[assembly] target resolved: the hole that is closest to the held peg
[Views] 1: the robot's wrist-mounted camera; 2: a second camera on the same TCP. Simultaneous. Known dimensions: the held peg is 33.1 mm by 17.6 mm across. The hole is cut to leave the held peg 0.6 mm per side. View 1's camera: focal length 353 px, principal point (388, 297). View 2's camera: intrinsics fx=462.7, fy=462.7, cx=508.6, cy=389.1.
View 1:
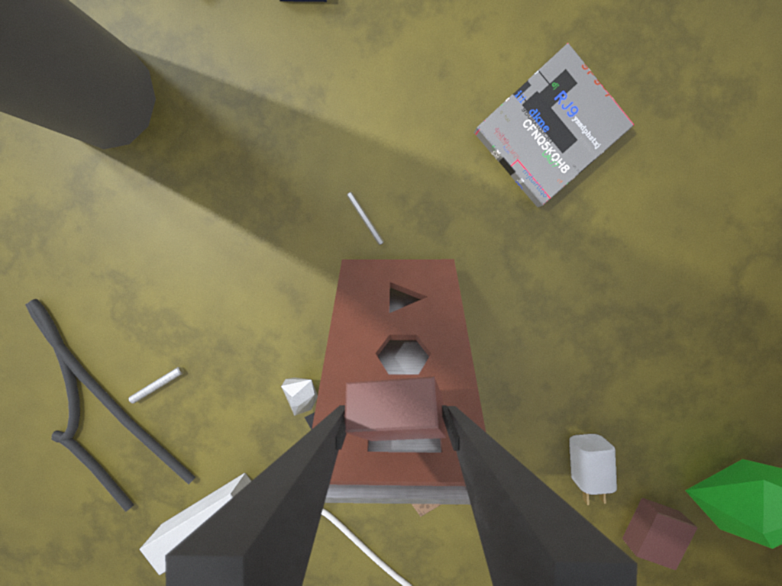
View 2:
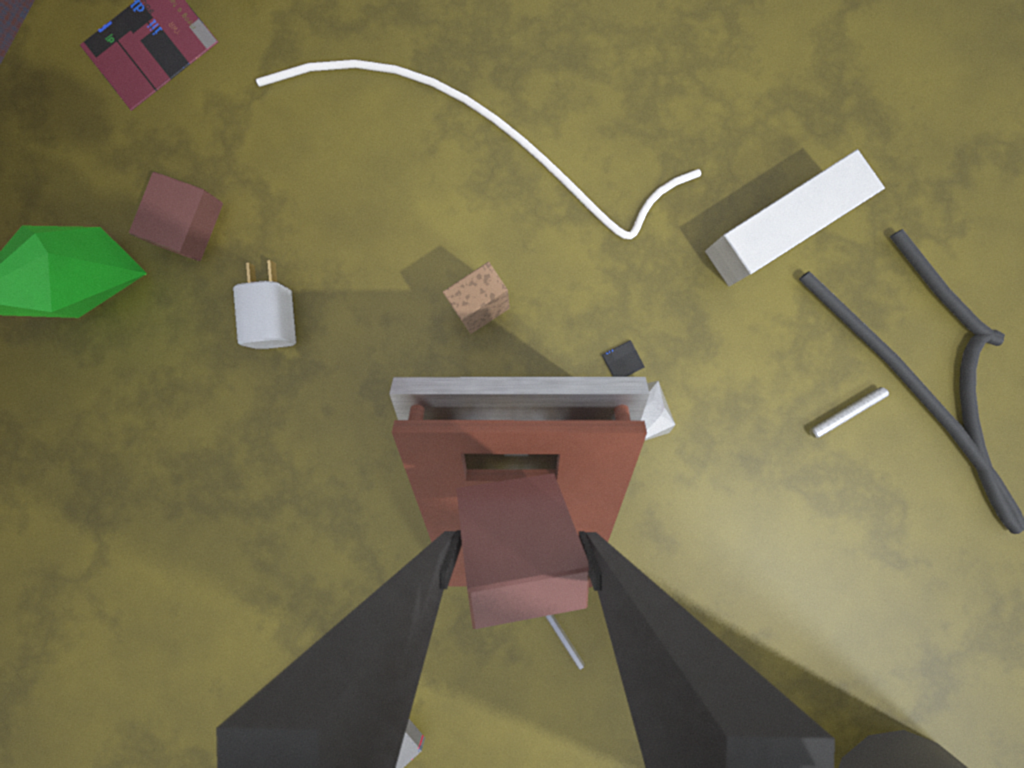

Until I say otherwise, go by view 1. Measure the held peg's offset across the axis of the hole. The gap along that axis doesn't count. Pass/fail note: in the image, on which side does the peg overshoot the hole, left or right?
Right
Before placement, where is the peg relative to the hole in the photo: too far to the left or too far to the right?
It's too far to the right.
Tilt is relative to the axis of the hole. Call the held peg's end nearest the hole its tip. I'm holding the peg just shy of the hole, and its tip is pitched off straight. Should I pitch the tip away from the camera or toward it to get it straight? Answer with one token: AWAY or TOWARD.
TOWARD
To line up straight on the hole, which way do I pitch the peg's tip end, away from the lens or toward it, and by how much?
Toward the lens, 19°
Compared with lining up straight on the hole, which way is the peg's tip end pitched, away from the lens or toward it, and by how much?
Away from the lens, 19°
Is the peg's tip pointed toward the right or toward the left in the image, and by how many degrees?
Toward the right, 10°
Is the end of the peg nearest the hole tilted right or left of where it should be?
right
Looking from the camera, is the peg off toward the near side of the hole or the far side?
Far side
